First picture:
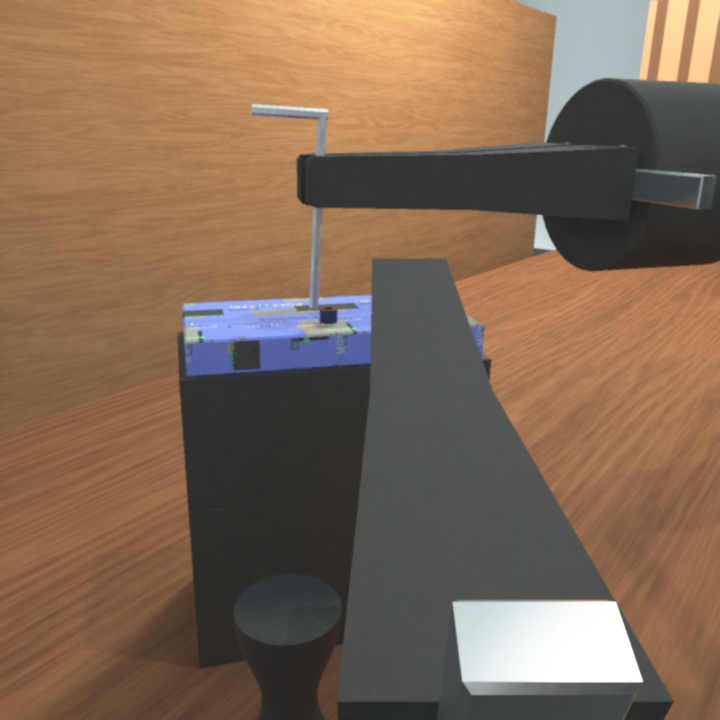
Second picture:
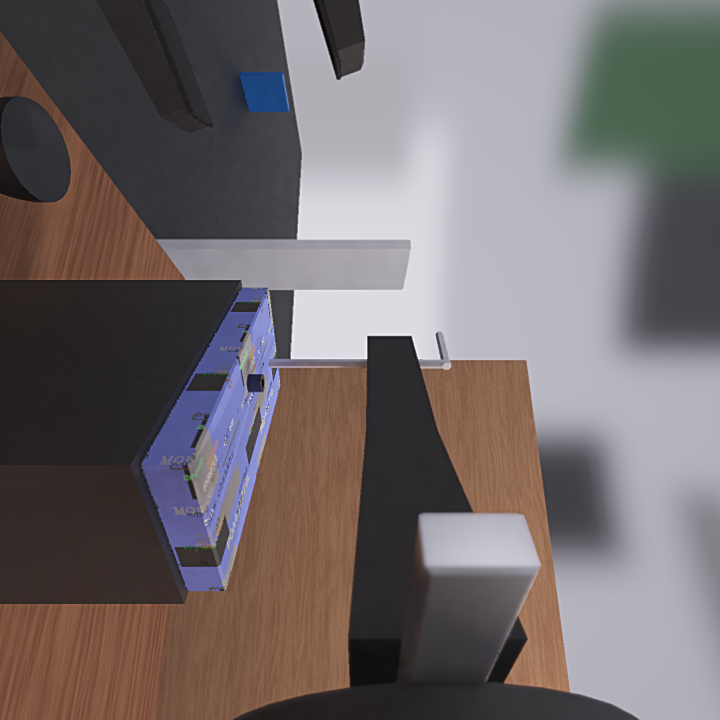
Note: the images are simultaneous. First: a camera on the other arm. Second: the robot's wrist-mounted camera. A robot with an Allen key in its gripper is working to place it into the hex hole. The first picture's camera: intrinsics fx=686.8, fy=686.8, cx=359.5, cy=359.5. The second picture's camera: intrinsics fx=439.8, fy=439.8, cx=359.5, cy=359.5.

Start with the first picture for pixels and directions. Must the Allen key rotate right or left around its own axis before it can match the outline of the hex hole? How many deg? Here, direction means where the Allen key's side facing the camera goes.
Hard to tell from this view: somewhere between 23 degrees left and 5 degrees right. I'd look again from closer, or from another side.
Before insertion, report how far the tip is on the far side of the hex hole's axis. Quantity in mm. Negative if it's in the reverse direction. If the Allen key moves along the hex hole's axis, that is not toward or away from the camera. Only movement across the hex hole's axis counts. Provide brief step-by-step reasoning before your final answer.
The first picture: tip at (313, 307), hex hole at (328, 308)
The second picture: tip at (269, 363), hex hole at (262, 383)
Let g be the gap along the axis, d the offset away from the first picture's camera, and s the offset to the right in the first picture
s ≈ -5.4 mm
In the first picture it looks 0.3 mm out along the axis: 0.97 g + 0.25 d = 0.3
In the second picture it looks -7.3 mm across the axis (down is positive): 0.92 d + 0.4 s = -7.3
Solving: g = 1.7 mm, d = -5.6 mm
So: -5.6
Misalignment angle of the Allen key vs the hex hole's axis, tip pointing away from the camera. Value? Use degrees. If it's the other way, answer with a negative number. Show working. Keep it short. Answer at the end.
If it were straight, the Allen key would be seen about 76° from end-on
It's seen about 75° from end-on
Its back end leans 76 - 75 = 1° toward the camera, so its tip points away from the camera
So: 1
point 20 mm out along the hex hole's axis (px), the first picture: (328, 254)
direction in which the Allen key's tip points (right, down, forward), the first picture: [-0.07, 0.94, 0.33]
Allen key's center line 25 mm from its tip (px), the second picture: (335, 363)
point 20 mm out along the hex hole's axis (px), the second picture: (317, 383)
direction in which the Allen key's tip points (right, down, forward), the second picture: [-1.00, 0.00, 0.05]
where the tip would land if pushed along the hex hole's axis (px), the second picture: (264, 363)
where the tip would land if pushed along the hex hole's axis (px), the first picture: (313, 312)
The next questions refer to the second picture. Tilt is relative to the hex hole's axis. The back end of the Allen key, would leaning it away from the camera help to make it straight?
Yes
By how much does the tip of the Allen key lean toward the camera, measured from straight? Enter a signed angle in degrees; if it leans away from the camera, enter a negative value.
-3°
